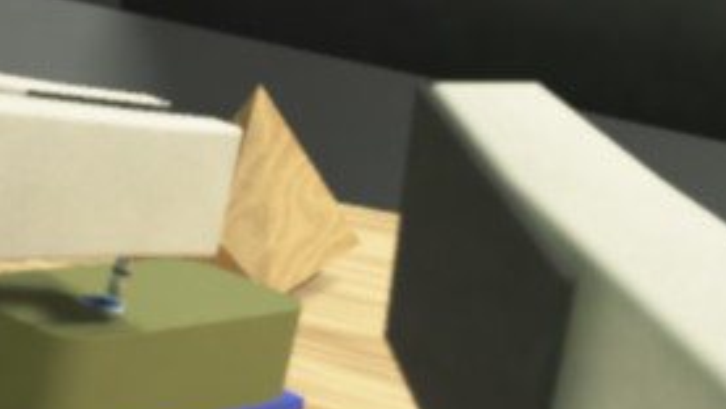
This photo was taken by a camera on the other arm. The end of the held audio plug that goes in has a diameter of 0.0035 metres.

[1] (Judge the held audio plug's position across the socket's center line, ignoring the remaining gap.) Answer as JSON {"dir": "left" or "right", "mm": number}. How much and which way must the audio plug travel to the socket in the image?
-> {"dir": "left", "mm": 2}
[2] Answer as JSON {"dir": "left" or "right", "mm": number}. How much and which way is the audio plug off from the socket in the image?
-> {"dir": "right", "mm": 2}
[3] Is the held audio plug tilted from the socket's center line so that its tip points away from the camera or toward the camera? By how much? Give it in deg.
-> Unclear from this view: probably between 41° toward and 7° toward. I'd look again from closer, or from another side.
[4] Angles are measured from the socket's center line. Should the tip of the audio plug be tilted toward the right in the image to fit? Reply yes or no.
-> yes
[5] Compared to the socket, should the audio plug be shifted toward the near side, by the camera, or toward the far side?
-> Toward the far side, 5 mm.
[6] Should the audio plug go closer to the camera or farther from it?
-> Farther
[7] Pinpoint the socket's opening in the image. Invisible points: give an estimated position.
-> (102, 301)
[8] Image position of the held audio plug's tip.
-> (113, 296)
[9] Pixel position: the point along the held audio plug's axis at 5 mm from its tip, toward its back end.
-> (121, 270)
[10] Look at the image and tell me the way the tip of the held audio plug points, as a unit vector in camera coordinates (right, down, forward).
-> [-0.32, 0.95, 0.01]
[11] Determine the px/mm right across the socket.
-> 5.4
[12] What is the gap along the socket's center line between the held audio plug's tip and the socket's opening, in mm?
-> 3 mm
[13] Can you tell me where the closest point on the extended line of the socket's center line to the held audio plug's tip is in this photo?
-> (105, 287)
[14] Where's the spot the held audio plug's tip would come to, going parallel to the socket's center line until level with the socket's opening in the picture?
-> (110, 309)
